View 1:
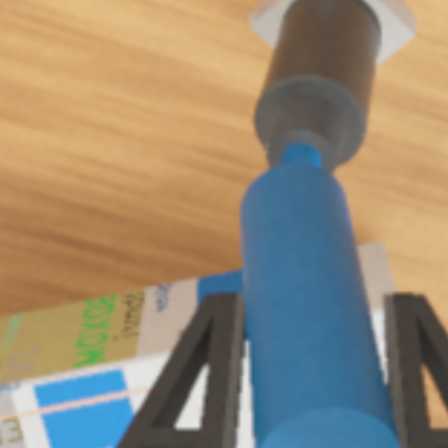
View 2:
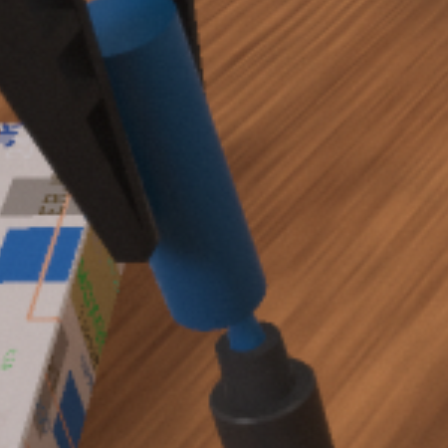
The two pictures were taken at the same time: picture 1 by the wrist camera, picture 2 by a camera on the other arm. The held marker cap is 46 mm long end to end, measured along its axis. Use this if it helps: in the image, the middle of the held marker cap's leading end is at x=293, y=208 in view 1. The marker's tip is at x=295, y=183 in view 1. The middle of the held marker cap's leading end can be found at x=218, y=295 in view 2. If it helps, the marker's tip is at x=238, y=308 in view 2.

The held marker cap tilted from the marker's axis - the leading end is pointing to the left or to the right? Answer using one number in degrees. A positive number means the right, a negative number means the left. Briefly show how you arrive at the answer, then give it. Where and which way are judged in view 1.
Leading end at x=293, y=208
30 mm back along its center line: x=314, y=359
If it were straight, that would be at x=256, y=372
The difference has a component of 53.3 px to the right
At about 9.11 px/mm, that's 53.3 / 9.11 = 5.9 mm
Its rear end leans asin(5.9 / 30) = 11° that way, so its leading end points to the left
So: -11

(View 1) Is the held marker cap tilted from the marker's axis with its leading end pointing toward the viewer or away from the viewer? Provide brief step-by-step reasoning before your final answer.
Leading end at x=293, y=208
30 mm back along its center line: x=314, y=359
If it were straight, that would be at x=256, y=372
The difference has a component of 20.9 px toward the viewer
At about 6.85 px/mm, that's 20.9 / 6.85 = 3.1 mm
Its rear end leans asin(3.1 / 30) = 6° that way, so its leading end points away from the viewer
So: Away

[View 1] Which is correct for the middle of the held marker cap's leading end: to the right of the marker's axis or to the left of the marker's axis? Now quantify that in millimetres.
Right, 0.5 mm

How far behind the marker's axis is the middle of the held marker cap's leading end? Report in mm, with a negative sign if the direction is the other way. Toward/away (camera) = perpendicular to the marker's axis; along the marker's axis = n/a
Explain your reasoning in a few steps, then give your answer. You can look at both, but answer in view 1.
View 1: leading end at x=293, y=208, marker at x=295, y=183
View 2: leading end at x=218, y=295, marker at x=238, y=308
Let g be the gap along the axis, d the offset away from view 1's camera, and s the offset to the right in view 1
s ≈ 0.5 mm
In view 1 it looks 3.3 mm out along the axis: 0.59 g + 0.81 d = 3.3
In view 2 it looks 2.6 mm out along the axis: 0.86 g + 0.32 d - 0.39 s = 2.6
Solving: g = 2.4 mm, d = 2.3 mm
So: 2.3
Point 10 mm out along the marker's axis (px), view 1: x=285, y=229
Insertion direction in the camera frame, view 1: [0.12, -0.43, 0.90]
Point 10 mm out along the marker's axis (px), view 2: x=220, y=249
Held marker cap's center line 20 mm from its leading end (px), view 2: x=178, y=189
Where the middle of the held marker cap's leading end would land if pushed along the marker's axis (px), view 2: x=222, y=308
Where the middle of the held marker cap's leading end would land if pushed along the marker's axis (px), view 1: x=296, y=198
